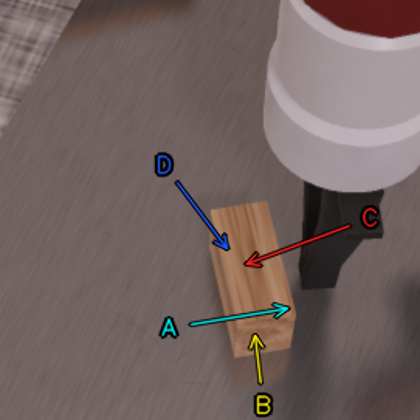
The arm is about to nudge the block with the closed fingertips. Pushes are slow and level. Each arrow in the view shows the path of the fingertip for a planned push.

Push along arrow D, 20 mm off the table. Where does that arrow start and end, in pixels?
From [177, 182] to [226, 248]

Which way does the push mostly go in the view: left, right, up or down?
down

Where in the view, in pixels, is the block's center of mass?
[250, 279]

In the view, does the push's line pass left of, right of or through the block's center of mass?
Through it

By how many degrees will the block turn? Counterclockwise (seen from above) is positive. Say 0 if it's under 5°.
0
